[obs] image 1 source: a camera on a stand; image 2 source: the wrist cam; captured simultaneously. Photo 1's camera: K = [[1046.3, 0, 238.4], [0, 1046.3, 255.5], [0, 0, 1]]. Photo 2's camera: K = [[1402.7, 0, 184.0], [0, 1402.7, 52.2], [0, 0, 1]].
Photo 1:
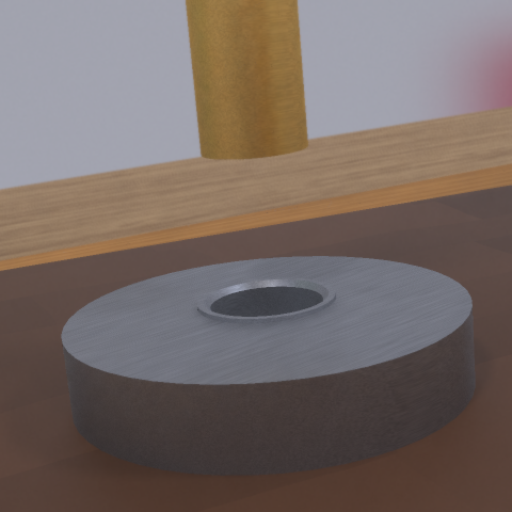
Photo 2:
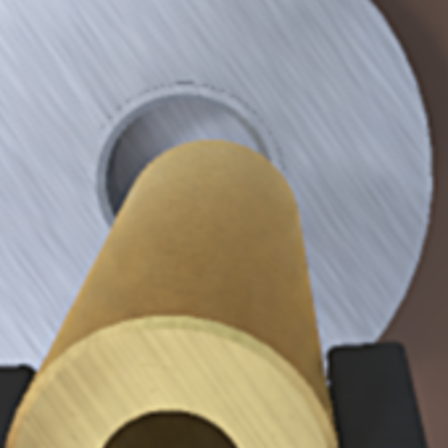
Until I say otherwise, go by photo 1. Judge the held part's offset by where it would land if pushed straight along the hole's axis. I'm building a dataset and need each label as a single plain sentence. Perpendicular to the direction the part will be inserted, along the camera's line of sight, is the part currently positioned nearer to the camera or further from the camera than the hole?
It is positioned further from the camera.
